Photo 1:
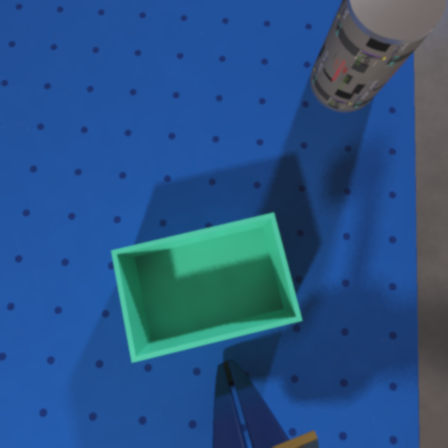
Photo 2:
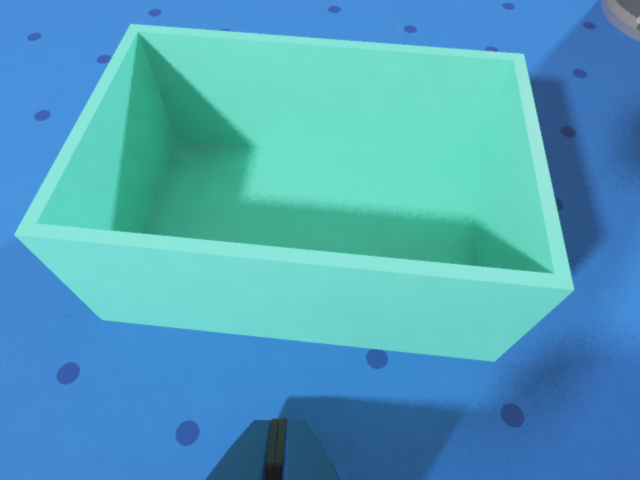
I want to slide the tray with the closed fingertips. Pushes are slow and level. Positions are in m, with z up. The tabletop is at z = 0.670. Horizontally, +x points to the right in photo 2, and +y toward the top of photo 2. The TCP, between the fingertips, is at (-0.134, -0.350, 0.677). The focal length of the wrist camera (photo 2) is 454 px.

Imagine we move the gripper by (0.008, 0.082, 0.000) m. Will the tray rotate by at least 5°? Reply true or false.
false

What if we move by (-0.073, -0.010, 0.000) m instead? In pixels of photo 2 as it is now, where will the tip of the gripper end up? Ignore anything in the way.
(29, 470)
